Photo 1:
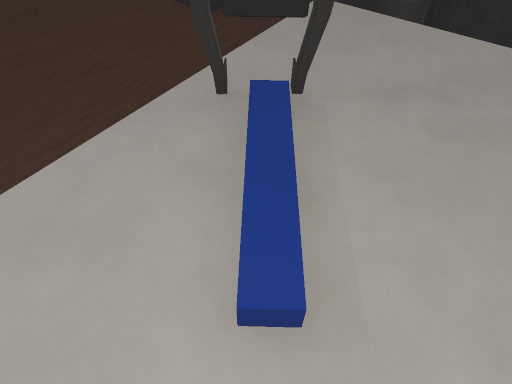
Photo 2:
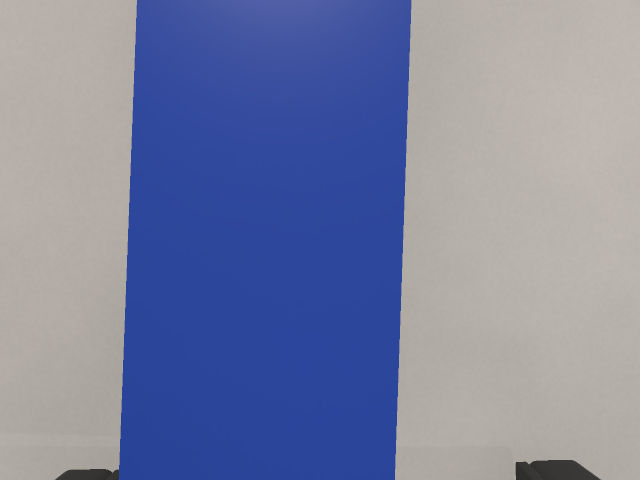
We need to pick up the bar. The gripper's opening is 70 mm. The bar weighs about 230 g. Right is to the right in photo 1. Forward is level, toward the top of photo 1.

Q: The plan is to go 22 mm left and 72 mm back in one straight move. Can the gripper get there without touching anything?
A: No
